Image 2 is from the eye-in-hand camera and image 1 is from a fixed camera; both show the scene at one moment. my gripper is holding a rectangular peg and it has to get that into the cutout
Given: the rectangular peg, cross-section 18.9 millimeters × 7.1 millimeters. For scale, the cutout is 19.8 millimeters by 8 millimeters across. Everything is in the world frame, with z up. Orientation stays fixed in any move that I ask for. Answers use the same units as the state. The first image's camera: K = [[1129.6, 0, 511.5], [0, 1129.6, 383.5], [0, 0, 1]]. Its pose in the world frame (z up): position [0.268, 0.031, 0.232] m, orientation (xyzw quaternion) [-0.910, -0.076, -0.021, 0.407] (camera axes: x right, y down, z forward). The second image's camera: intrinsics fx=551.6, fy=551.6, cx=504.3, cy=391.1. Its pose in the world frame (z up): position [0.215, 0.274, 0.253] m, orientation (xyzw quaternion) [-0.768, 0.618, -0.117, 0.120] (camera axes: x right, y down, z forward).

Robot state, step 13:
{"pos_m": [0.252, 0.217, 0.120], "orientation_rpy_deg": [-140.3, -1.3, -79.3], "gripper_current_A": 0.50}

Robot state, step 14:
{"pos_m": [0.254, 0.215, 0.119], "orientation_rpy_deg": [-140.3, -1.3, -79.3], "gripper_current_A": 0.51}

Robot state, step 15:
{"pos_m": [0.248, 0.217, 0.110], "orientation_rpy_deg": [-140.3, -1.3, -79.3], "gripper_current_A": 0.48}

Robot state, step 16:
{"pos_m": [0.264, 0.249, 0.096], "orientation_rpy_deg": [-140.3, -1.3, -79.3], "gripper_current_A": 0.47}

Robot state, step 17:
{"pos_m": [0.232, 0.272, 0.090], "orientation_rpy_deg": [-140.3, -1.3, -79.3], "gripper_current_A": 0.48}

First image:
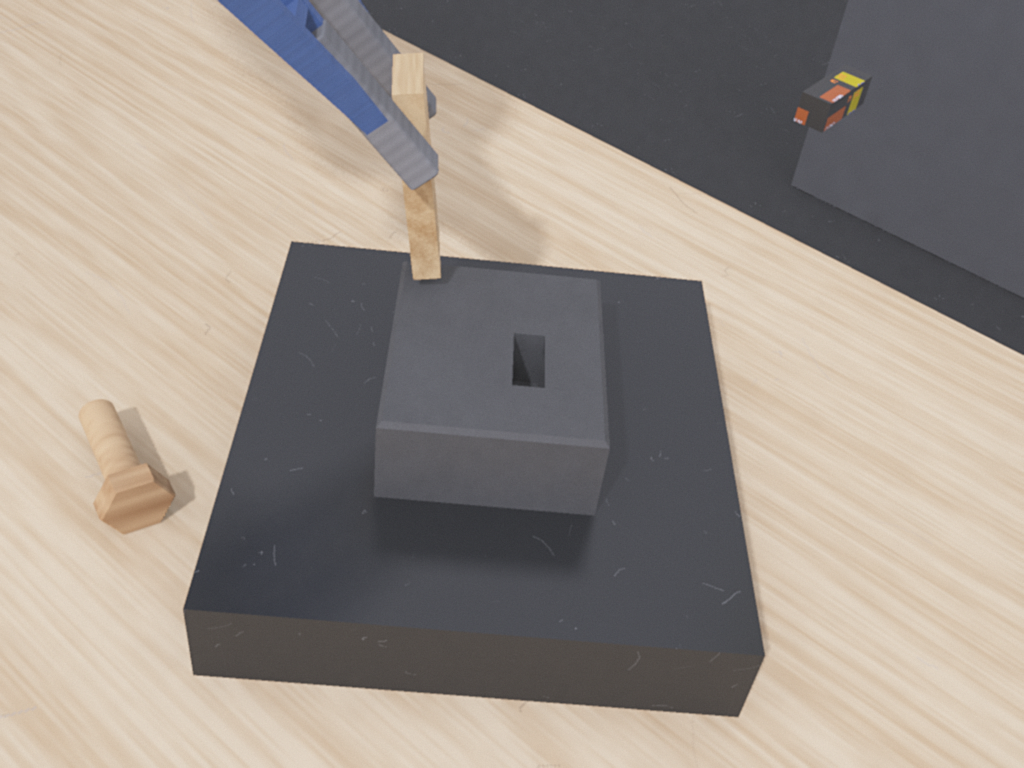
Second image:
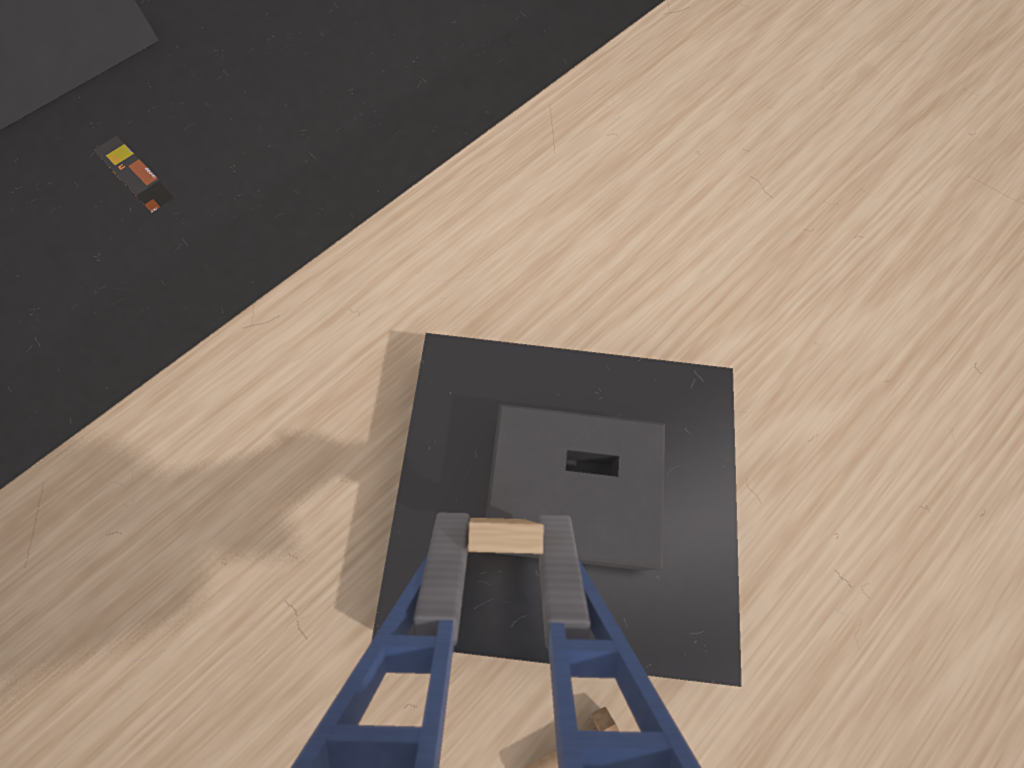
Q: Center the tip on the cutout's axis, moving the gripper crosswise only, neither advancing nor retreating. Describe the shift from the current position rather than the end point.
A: [0.031, -0.030, 0.000]
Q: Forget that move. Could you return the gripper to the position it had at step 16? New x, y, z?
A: [0.264, 0.249, 0.096]
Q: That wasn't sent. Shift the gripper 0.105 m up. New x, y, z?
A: [0.232, 0.272, 0.195]
